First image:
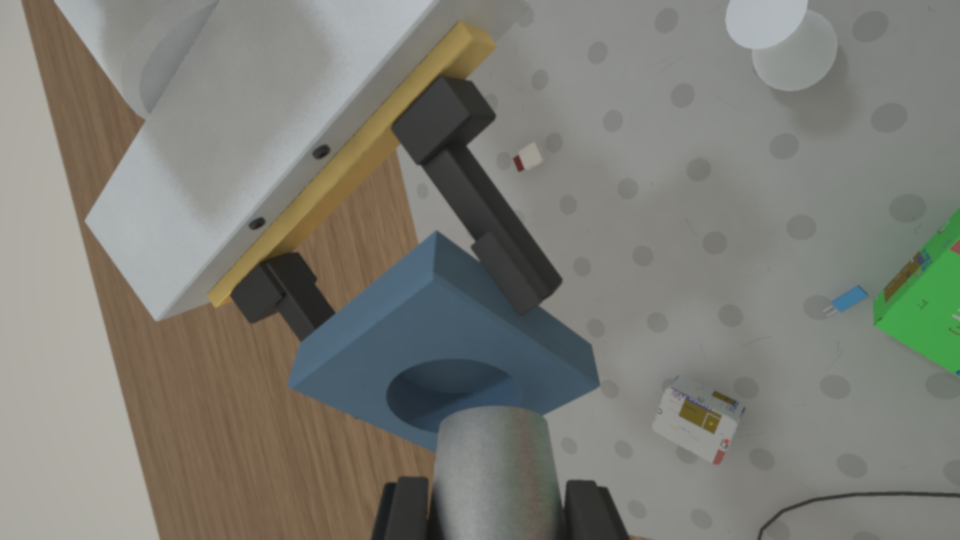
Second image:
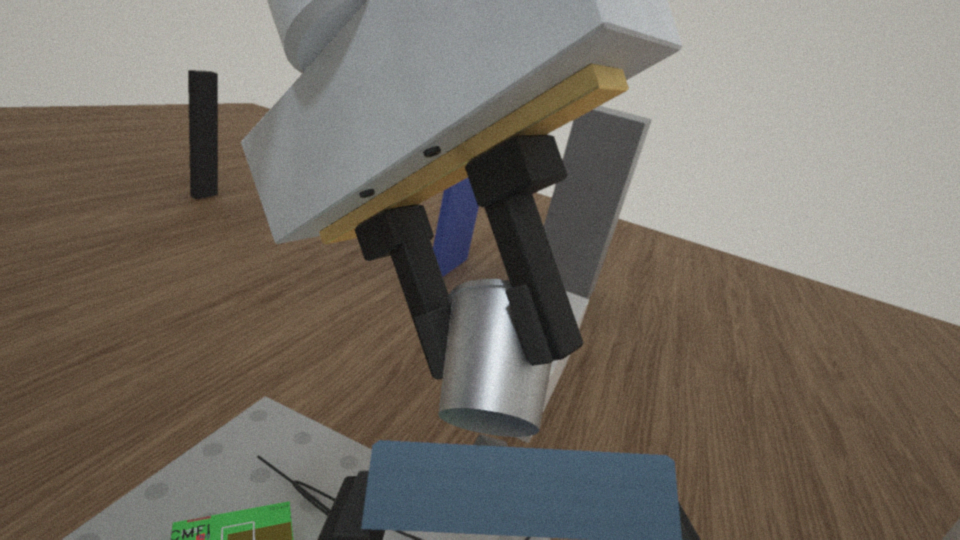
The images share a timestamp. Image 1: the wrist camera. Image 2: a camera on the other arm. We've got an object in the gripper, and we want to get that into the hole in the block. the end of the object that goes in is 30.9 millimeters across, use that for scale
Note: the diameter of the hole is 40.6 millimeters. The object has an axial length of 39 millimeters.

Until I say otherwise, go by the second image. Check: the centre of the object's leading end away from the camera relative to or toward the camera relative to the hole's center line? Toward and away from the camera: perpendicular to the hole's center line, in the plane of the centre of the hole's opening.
away
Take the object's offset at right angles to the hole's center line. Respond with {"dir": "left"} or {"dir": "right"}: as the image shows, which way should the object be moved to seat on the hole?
{"dir": "right"}
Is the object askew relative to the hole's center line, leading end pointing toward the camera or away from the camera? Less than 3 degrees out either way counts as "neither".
toward
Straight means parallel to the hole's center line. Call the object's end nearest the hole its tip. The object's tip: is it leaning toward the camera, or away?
toward
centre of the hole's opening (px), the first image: (454, 400)
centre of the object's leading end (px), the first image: (493, 427)
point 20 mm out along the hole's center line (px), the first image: (452, 465)
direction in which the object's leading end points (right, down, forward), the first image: [-0.02, -0.79, 0.61]
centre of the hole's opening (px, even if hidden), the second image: (517, 456)
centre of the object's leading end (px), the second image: (488, 423)
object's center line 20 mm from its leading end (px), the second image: (498, 360)
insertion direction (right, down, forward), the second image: [-0.05, 0.92, -0.39]
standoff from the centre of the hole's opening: 9 mm
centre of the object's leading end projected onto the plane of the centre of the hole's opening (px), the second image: (486, 456)
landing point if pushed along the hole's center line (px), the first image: (492, 399)
